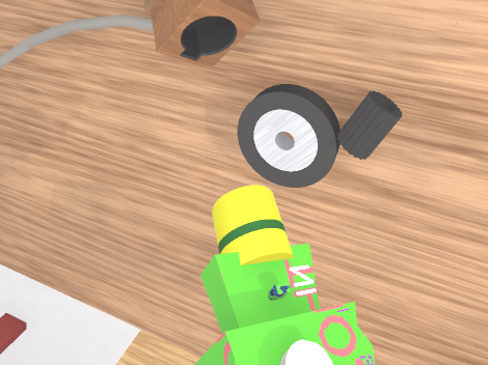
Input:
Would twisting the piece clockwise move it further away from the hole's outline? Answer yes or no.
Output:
No
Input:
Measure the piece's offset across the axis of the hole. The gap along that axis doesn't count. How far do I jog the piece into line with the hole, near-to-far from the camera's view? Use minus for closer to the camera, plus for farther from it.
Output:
-5.5 mm
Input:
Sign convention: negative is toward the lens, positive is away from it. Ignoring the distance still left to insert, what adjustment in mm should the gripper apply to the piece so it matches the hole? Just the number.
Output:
-5.5
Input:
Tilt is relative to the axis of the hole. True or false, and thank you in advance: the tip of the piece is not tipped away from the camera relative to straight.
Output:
False
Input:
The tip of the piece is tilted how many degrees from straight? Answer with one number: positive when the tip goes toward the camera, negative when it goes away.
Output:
-8°
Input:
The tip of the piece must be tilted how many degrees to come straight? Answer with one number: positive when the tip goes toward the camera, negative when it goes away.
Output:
+8°
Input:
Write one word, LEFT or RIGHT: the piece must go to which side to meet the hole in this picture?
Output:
RIGHT
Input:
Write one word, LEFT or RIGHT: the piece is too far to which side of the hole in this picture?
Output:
LEFT
